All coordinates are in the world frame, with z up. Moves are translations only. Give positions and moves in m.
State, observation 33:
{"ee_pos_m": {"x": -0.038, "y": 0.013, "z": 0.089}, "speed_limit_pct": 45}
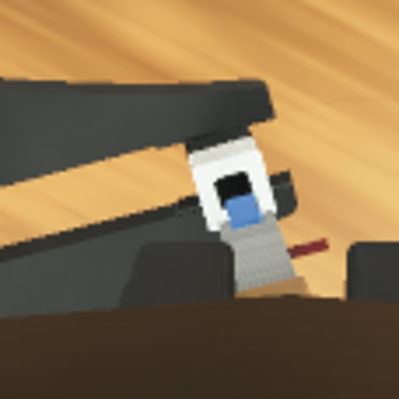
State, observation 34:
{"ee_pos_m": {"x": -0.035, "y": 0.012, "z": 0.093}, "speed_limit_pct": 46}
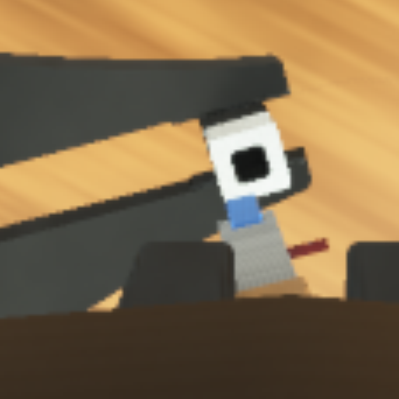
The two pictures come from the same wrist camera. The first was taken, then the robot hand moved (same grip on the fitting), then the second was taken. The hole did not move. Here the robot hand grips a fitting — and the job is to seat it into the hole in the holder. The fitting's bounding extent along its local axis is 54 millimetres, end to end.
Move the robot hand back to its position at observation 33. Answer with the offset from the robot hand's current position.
{"x": -0.003, "y": 0.001, "z": -0.004}
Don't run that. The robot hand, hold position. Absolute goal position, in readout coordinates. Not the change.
{"x": -0.035, "y": 0.012, "z": 0.093}
